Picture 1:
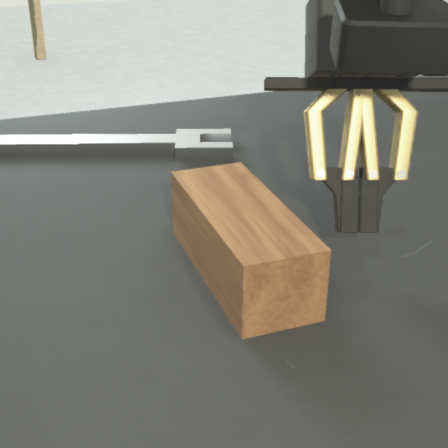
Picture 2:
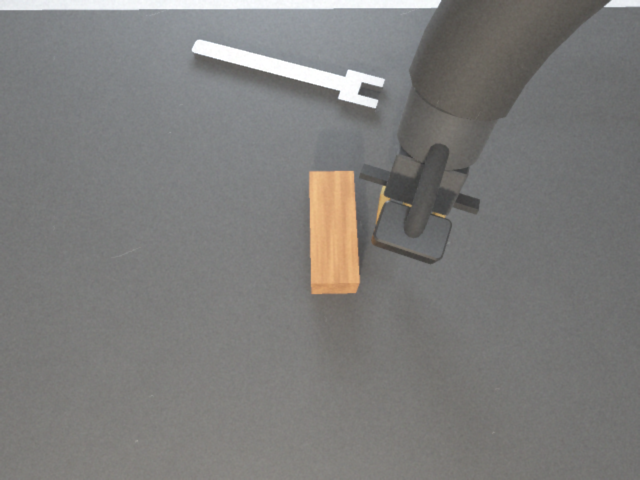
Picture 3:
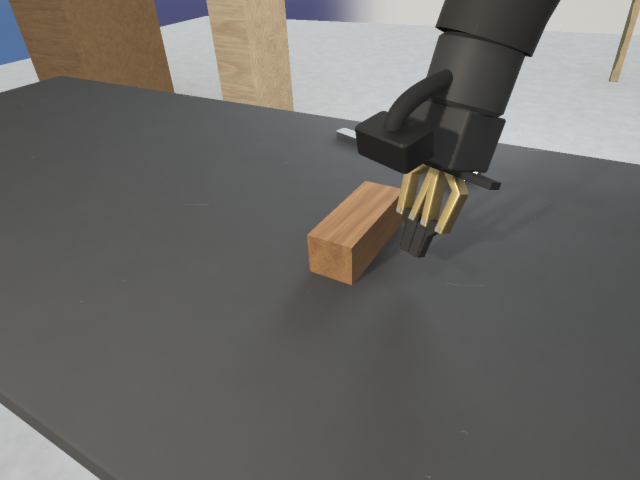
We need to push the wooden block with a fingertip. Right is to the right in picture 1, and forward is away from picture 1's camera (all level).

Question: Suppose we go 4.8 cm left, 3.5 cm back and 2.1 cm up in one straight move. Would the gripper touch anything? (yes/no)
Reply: yes
